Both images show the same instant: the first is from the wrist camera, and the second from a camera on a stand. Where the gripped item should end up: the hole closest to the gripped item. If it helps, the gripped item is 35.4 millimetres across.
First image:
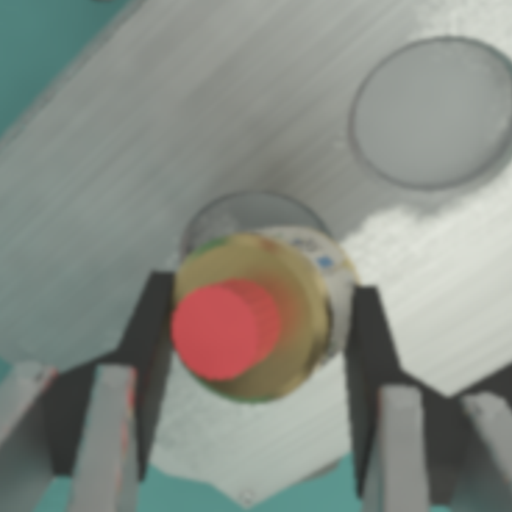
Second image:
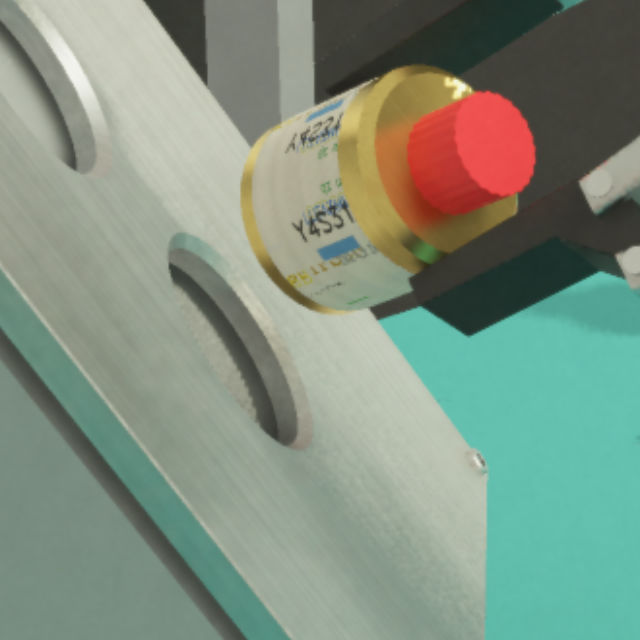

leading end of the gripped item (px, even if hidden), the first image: [295, 295]
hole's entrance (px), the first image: [257, 259]
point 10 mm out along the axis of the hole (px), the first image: [255, 280]
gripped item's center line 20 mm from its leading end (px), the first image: [266, 308]
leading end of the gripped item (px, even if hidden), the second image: [314, 219]
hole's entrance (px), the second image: [242, 341]
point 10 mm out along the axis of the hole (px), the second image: [288, 313]
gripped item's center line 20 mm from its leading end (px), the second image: [387, 189]
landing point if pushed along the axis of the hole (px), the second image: [207, 285]
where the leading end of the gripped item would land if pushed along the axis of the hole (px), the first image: [295, 246]
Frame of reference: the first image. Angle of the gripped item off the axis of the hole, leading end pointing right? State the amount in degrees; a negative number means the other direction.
20
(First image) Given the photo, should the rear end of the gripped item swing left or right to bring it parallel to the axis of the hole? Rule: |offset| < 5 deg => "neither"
right
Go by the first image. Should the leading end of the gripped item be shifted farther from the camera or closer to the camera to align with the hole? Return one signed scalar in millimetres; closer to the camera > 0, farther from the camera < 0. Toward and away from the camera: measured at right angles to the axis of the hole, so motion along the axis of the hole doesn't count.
-5.0
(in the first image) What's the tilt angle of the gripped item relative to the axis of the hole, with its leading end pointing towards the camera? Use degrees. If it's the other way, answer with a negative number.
-27
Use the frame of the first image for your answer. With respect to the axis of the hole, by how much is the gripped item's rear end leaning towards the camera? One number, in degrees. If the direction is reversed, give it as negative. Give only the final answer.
27
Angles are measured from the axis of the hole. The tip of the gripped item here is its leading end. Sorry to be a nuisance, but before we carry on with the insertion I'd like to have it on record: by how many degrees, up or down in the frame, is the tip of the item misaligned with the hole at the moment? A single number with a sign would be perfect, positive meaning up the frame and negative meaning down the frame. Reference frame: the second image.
+6°
